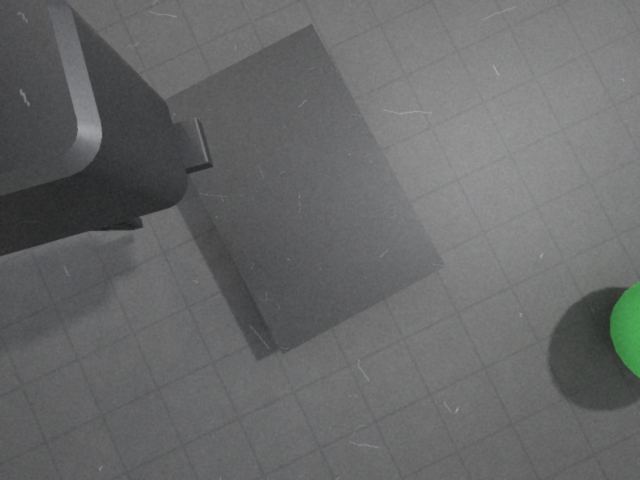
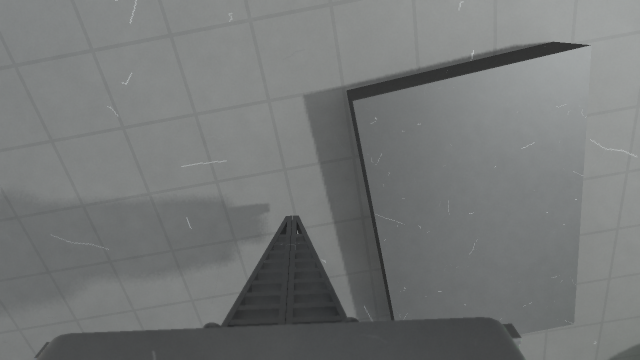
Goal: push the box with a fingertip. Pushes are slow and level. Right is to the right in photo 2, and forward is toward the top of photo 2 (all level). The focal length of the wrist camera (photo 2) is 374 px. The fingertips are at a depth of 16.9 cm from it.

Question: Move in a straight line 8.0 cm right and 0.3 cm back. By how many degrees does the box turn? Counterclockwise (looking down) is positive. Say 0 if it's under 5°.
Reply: 0
